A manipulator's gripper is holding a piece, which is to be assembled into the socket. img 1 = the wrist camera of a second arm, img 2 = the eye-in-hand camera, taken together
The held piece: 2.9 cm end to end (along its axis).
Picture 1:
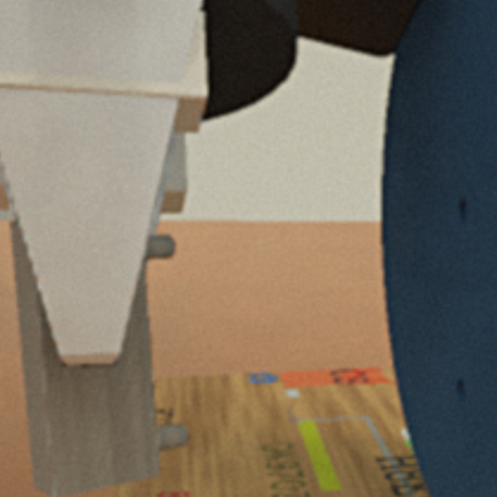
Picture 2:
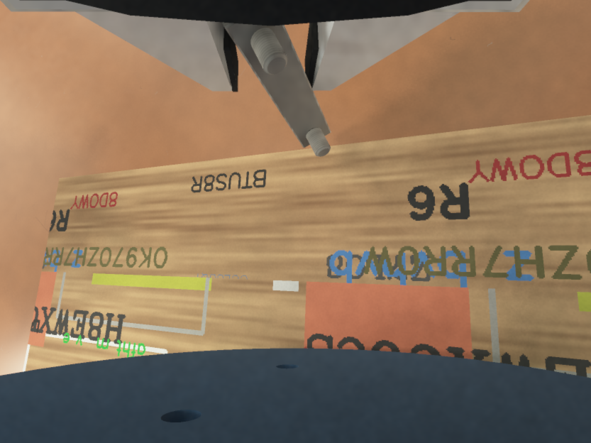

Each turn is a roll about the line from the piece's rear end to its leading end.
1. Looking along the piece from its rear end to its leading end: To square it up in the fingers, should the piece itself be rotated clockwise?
No
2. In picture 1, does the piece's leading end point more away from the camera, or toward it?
Away
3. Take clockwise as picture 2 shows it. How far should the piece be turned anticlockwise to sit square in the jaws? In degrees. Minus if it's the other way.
-22
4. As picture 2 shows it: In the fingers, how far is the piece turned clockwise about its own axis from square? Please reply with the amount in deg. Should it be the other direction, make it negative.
-22
